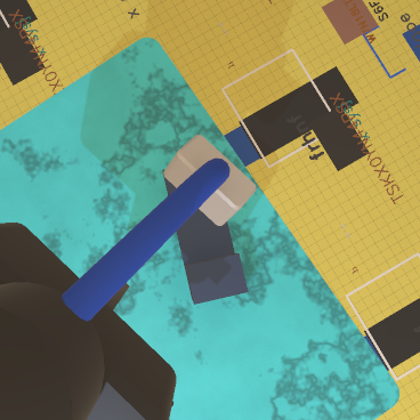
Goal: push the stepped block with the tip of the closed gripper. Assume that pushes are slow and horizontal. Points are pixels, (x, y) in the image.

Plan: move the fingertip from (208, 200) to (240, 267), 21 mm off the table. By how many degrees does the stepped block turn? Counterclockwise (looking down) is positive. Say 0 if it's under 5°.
-13

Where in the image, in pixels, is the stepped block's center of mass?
(206, 244)

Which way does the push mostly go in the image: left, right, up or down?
down
